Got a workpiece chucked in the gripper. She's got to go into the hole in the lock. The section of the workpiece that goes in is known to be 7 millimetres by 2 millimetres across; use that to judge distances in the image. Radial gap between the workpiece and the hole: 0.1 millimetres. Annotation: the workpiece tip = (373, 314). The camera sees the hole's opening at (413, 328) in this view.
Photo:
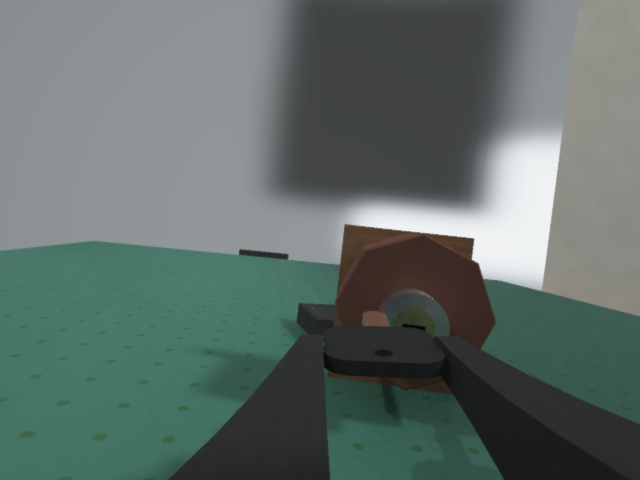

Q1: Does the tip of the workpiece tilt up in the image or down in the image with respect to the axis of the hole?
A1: up
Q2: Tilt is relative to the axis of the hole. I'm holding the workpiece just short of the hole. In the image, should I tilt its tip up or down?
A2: Down
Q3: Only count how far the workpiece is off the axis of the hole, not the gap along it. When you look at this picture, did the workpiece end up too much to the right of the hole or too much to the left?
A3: left
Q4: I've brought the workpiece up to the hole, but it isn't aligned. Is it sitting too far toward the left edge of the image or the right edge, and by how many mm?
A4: The left edge, 12.8 mm
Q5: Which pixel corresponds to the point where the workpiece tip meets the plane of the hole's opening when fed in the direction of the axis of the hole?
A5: (372, 310)
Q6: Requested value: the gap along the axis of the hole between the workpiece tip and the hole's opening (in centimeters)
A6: 0.52 cm
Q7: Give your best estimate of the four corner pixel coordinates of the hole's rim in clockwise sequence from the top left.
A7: (402, 323), (426, 326), (425, 333), (401, 330)
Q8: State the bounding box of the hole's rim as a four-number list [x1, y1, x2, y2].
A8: [401, 323, 426, 333]
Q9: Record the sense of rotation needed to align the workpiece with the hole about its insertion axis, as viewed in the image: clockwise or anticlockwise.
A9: clockwise
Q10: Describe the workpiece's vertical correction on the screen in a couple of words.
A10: Move it down
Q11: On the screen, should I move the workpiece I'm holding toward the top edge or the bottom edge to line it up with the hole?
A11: bottom
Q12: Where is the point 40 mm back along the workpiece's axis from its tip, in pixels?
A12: (383, 364)
